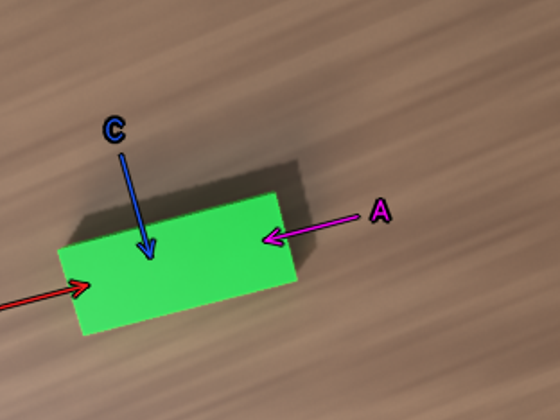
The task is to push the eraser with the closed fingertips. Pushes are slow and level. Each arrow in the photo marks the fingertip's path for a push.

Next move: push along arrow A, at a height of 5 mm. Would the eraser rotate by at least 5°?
No.
